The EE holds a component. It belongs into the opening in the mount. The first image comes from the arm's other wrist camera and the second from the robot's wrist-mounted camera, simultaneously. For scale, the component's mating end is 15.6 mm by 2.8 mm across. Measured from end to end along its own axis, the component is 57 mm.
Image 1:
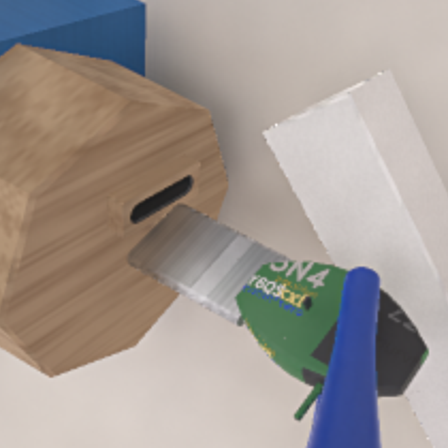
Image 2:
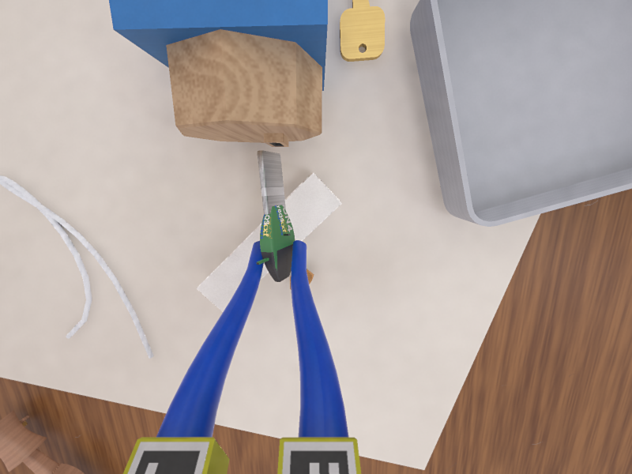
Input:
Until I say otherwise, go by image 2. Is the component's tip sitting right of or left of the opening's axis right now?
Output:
Left
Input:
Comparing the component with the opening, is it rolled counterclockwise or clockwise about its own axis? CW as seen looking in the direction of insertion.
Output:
Counterclockwise
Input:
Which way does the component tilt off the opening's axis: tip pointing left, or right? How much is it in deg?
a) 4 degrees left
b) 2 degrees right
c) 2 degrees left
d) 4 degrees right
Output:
a
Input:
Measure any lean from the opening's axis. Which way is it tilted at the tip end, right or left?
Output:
left
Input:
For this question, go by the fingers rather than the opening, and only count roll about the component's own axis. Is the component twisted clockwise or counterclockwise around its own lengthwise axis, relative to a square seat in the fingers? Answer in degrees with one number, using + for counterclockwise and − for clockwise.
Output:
26
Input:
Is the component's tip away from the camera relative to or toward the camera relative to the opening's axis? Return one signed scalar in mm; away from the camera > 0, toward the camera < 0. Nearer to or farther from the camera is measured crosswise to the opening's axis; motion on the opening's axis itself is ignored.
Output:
-5.9
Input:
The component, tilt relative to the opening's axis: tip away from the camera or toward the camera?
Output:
Away
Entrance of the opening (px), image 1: (163, 198)
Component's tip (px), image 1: (155, 232)
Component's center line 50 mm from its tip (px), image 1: (380, 353)
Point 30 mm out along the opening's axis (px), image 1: (295, 268)
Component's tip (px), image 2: (269, 152)
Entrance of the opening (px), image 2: (277, 144)
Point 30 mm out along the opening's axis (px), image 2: (279, 211)
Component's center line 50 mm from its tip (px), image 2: (280, 264)
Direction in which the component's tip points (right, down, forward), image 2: [-0.08, -0.98, -0.16]
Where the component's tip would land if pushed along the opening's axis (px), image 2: (268, 143)
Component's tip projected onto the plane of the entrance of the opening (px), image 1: (139, 224)
